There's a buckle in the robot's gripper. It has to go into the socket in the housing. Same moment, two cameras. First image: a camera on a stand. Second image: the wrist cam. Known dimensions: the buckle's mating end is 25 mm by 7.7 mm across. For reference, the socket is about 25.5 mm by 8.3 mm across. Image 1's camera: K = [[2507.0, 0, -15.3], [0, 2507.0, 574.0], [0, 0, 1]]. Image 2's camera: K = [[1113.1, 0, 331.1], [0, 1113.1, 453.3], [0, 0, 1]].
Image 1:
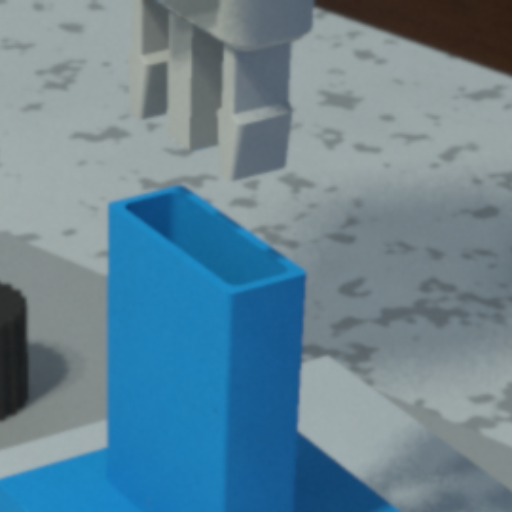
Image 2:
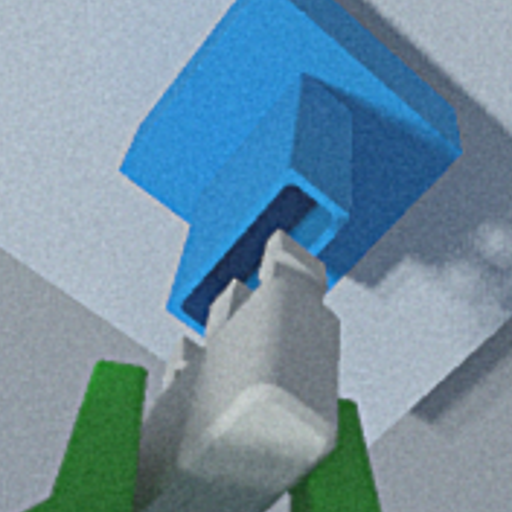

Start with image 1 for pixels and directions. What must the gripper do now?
It's lined up and straight, so slide it straight in.

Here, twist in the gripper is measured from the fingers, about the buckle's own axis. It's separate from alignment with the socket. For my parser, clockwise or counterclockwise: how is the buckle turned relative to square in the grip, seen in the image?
clockwise

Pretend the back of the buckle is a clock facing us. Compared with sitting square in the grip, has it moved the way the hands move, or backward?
It has moved the way the hands move, 26.8°.

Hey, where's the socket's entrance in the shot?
(204, 237)

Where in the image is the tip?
(206, 139)

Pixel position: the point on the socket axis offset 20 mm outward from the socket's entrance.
(208, 79)

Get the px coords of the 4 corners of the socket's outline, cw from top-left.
(120, 205), (178, 190), (292, 271), (232, 287)

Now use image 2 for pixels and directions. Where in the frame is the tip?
(247, 307)

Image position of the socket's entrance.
(254, 264)

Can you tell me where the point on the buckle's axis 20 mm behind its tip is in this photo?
(232, 392)

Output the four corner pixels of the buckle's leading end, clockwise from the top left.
(279, 228), (326, 266), (219, 379), (172, 346)

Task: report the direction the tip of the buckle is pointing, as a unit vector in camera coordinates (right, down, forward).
[0.03, -0.59, 0.80]

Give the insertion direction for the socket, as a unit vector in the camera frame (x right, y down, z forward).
[0.03, -0.59, 0.80]

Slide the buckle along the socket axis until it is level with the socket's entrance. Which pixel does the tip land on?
(255, 263)

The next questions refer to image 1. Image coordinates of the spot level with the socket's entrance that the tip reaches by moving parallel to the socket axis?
(203, 236)
